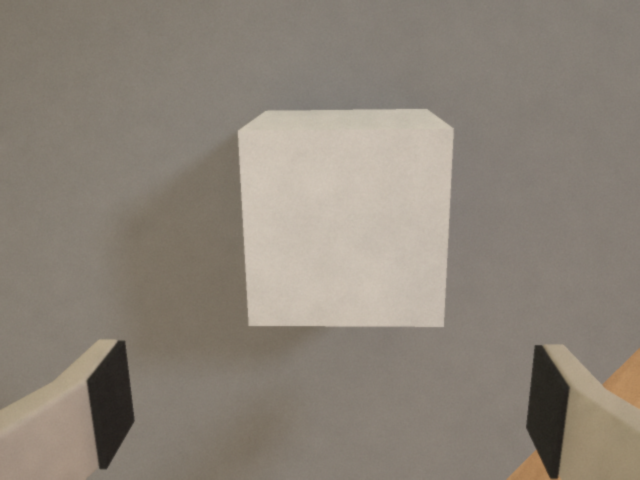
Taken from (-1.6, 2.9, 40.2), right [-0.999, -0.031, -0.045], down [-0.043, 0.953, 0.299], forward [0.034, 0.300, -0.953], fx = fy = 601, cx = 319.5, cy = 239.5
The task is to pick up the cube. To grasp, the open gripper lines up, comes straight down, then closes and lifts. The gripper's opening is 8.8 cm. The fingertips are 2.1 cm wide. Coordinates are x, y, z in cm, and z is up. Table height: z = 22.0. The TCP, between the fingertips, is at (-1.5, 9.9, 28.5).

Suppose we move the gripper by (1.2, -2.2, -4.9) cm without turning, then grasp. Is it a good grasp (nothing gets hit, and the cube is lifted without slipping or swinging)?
Yes
